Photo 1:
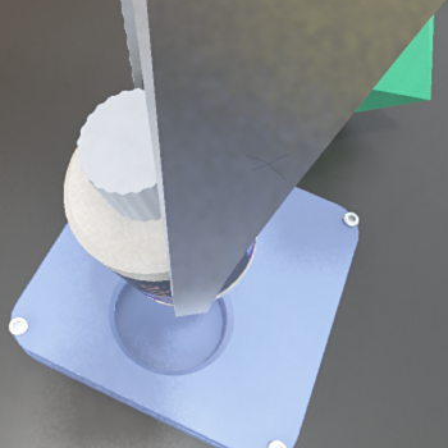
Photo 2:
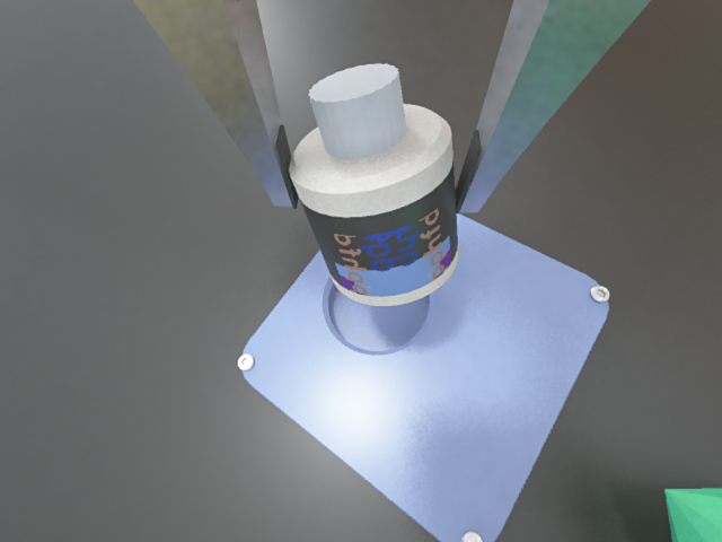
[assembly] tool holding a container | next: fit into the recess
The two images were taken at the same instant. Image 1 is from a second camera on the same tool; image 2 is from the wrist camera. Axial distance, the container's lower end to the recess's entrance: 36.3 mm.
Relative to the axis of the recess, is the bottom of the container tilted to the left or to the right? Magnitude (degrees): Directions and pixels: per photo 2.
Right, 2 degrees
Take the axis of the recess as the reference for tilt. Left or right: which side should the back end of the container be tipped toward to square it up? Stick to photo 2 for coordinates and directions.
Right
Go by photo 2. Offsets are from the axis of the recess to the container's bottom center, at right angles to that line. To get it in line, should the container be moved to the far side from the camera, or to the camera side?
To the far side from the camera, 3 mm.
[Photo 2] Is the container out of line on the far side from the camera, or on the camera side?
On the camera side, 3 mm.
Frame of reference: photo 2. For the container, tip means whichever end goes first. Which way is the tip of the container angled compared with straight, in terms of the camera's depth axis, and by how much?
Toward the camera, 22°
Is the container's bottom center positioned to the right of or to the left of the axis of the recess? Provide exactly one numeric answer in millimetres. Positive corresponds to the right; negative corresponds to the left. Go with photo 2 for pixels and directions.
+8
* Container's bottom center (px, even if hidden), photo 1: [187, 241]
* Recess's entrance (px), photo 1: [172, 312]
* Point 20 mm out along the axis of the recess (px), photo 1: [180, 291]
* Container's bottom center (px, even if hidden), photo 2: [393, 260]
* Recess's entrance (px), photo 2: [377, 298]
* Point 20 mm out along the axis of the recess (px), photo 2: [371, 278]
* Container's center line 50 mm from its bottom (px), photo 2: [353, 86]
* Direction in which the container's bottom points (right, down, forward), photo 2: [0.22, 0.69, 0.69]
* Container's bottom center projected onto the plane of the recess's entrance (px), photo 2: [398, 300]
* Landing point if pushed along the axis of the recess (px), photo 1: [171, 290]
